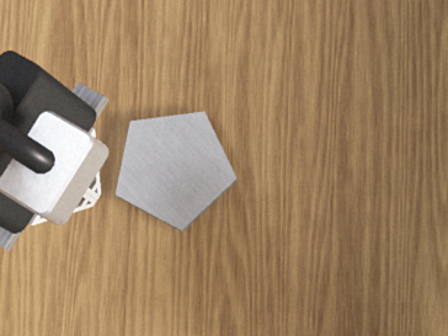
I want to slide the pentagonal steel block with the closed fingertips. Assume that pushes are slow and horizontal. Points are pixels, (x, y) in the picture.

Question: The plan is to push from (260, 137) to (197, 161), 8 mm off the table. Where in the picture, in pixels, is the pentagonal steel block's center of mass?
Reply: (174, 168)

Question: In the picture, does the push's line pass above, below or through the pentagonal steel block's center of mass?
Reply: Through it

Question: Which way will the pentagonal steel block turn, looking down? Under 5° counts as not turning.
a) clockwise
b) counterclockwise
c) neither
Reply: c
